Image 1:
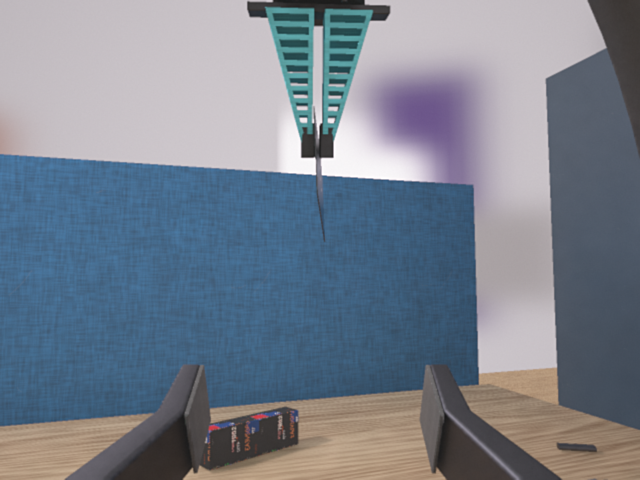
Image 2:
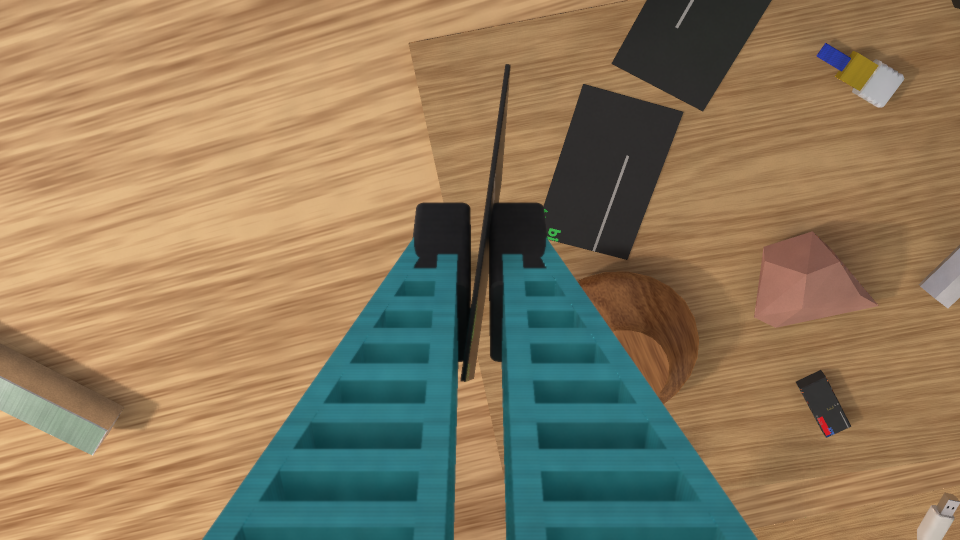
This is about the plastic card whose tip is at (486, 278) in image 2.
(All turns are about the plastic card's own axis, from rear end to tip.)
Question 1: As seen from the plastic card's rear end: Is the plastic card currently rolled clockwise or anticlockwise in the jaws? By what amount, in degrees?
clockwise, 8 degrees
